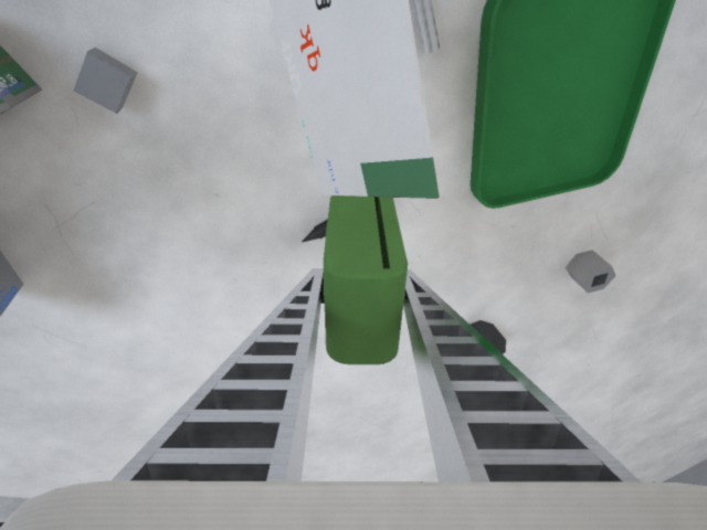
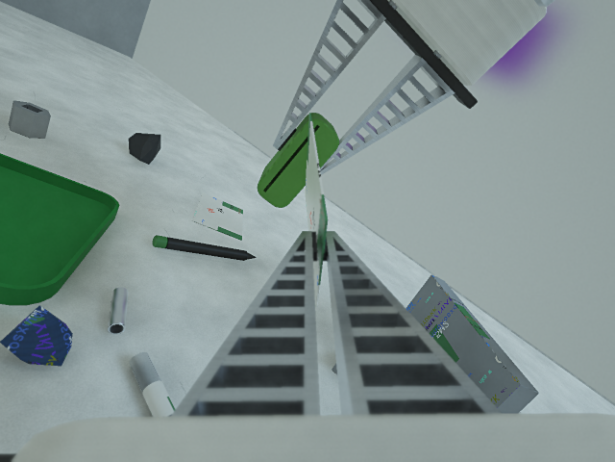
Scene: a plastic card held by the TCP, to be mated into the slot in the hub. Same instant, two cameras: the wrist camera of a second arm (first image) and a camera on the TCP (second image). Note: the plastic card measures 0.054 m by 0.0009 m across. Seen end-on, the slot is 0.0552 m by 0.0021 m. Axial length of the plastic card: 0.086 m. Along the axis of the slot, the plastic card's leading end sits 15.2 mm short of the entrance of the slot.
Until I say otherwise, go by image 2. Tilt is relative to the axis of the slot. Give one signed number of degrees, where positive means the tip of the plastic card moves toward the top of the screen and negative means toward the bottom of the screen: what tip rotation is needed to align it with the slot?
-18
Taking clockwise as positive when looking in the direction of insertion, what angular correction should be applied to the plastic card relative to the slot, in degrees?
38°
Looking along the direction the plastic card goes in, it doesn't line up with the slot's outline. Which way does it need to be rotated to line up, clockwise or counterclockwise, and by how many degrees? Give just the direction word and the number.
clockwise 38
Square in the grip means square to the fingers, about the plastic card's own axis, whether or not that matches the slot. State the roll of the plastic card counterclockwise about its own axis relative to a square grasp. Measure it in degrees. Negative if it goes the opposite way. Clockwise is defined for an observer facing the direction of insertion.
-3
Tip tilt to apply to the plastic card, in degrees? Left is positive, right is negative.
-3°
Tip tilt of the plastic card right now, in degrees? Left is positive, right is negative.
+3°
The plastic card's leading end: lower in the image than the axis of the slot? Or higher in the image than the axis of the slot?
higher
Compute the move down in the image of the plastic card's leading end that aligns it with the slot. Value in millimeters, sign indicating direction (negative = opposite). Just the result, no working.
5.6
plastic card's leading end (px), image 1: [369, 196]
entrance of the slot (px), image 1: [380, 224]
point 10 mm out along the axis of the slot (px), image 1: [382, 197]
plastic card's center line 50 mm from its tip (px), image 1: [326, 4]
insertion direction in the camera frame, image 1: [-0.02, 0.83, 0.55]
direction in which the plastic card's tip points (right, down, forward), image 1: [0.23, 0.90, 0.36]
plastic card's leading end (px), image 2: [307, 156]
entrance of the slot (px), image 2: [290, 159]
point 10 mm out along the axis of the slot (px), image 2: [289, 163]
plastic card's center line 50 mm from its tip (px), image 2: [314, 211]
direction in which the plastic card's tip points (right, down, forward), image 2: [-0.06, -0.69, 0.72]
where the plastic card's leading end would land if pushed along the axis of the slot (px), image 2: [307, 151]
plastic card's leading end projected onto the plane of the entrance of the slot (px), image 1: [367, 240]
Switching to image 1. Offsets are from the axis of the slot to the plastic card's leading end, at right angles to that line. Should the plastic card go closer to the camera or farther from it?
Farther
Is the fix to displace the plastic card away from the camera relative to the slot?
Yes
